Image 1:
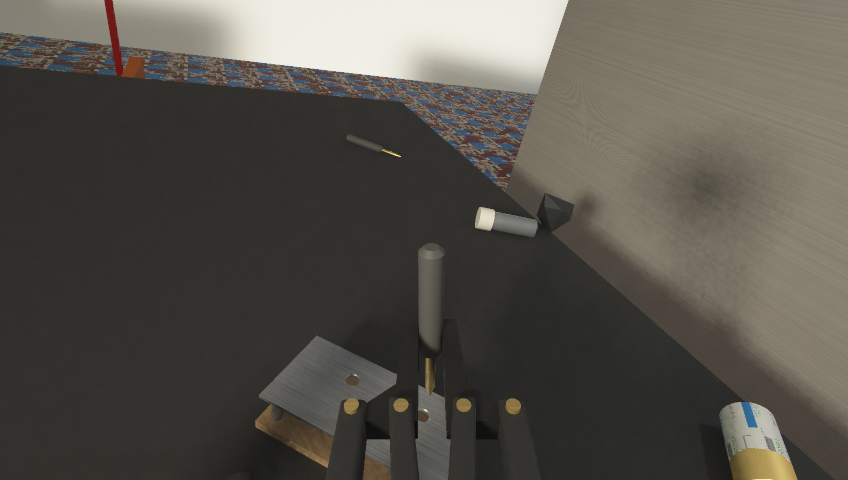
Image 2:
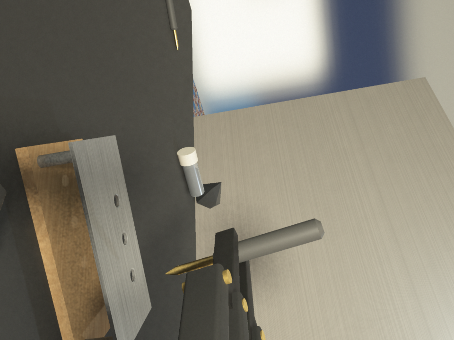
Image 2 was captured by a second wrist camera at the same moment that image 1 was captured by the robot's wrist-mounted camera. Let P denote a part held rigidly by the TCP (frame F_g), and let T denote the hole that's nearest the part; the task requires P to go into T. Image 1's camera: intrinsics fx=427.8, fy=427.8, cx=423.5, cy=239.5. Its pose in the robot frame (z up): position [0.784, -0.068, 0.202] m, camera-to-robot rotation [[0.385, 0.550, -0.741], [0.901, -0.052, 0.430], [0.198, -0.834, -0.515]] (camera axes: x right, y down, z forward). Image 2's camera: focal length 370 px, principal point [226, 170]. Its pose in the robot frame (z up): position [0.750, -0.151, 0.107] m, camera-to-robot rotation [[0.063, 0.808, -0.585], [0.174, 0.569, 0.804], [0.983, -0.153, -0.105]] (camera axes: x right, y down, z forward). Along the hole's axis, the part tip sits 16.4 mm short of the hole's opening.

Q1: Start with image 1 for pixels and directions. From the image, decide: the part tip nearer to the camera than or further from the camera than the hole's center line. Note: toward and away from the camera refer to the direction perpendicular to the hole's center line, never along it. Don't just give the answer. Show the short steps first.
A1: Image 1: tip at [429, 395], hole at [422, 415]
Image 2: tip at [165, 273], hole at [133, 275]
Let g be the gap along the axis, d the offset away from image 1's camera, and s the offset to the right in image 1
s ≈ 0.4 mm
In image 1 it looks 8.4 mm out along the axis: 0.61 g + 0.79 d = 8.4
In image 2 it looks 14.6 mm out along the axis: 0.93 g + 0.32 d + 0.19 s = 14.6
Solving: g = 16.3 mm, d = -1.9 mm
=> Nearer

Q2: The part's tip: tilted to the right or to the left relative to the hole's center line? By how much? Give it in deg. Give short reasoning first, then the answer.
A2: Tip at [429, 395]
50 mm back along its center line: [430, 303]
If it were straight, that would be at [458, 306]
The difference has a component of 26.6 px to the left
At about 2.75 px/mm, that's 26.6 / 2.75 = 9.7 mm
Its tail end leans asin(9.7 / 50) = 11° that way, so its tip points to the right
=> 11° right

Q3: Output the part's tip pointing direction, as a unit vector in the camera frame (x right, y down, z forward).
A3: [0.00, 0.86, 0.52]

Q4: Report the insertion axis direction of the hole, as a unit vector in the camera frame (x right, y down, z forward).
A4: [-0.20, 0.83, 0.52]

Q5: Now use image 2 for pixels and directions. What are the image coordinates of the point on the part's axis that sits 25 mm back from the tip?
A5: [215, 259]

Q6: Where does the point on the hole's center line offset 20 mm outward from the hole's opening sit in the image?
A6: [174, 269]

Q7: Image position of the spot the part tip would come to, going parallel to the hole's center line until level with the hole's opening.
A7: [132, 278]

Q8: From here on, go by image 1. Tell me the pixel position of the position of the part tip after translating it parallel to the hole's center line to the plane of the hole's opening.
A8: [422, 419]

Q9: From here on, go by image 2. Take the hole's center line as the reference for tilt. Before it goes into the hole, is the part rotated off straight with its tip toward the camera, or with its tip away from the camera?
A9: It's rotated with its tip away from the camera.
